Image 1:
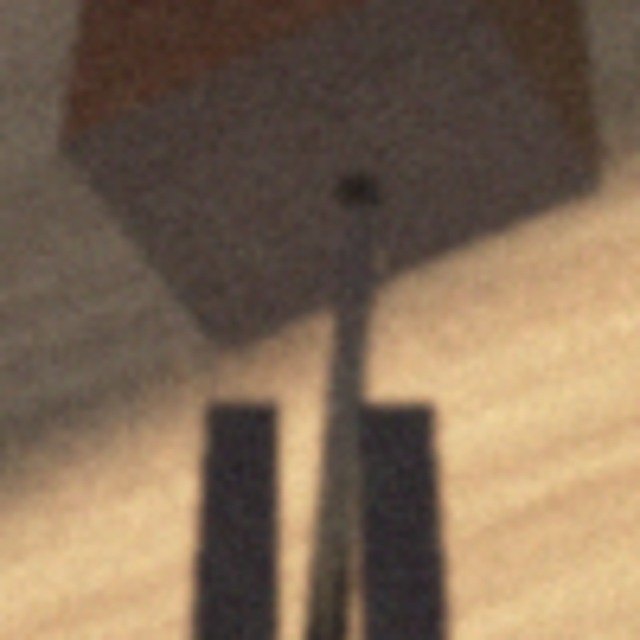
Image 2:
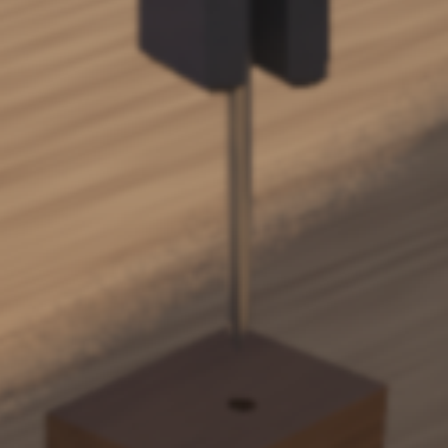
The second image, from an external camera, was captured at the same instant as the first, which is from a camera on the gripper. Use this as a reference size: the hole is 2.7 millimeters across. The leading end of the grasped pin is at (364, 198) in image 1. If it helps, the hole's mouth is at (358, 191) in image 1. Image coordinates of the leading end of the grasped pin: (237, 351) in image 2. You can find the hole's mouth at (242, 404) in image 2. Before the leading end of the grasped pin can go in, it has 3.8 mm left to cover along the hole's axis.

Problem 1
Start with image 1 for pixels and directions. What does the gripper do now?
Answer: Tilt the grasped pin's tail end 3 degrees to the right, pivoting on its leading end. Shift the grasped pin 2.6 mm further from the camera. Then guide it straight in.
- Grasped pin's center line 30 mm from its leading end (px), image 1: (326, 626)
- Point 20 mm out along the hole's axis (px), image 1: (354, 450)
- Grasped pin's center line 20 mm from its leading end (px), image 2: (238, 134)
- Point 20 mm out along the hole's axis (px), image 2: (254, 187)
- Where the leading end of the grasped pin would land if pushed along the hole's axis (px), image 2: (235, 391)
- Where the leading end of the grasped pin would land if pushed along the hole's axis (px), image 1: (364, 154)
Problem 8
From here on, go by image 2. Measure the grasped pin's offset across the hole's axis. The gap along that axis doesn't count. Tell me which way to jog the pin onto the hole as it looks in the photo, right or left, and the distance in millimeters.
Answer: Right, 0.6 millimeters
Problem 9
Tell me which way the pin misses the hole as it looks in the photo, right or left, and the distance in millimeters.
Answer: Left, 0.6 millimeters
